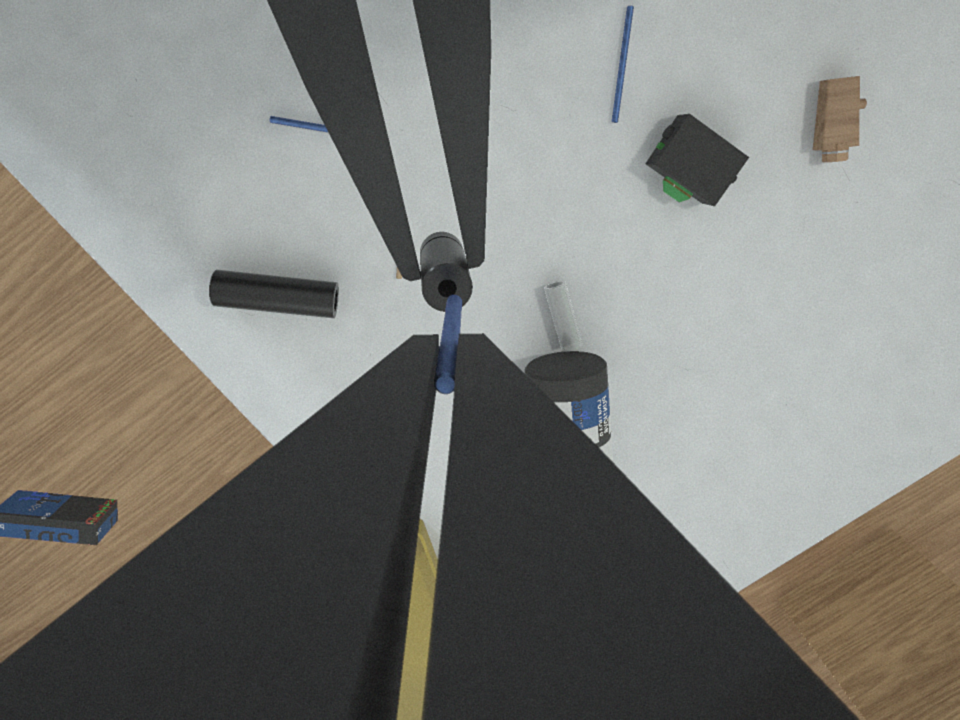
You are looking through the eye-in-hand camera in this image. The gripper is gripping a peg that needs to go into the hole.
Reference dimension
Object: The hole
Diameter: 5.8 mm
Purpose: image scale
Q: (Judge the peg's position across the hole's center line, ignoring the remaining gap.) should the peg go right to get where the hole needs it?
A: no
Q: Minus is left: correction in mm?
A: -1.4 mm
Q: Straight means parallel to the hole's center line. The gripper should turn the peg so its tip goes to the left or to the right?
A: So the tip goes to the left.
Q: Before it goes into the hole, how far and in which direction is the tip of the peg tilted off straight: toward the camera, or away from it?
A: 8° away from the camera
